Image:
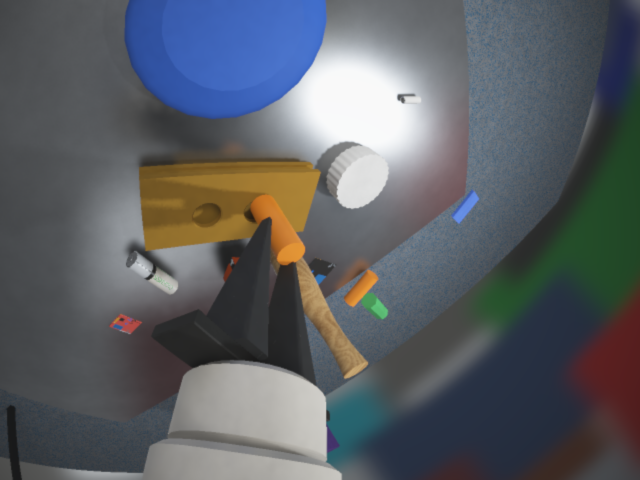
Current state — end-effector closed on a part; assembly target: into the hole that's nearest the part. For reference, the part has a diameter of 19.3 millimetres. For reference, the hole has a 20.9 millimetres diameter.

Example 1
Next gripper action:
Shift the part 5.8 mm to the left and 4.0 mm further from the camera. Then slide it straight in.
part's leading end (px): x=262, y=205
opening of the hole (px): x=257, y=211
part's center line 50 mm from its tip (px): x=290, y=252
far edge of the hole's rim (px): x=262, y=220
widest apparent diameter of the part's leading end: 26 px
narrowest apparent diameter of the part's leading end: 19 px
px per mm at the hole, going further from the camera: 1.0
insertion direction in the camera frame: [-0.47, -0.62, 0.62]
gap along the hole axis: 1.5 mm
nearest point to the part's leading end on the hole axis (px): x=258, y=213
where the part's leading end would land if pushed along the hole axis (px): x=262, y=204
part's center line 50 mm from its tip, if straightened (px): x=290, y=249
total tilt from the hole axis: 2°
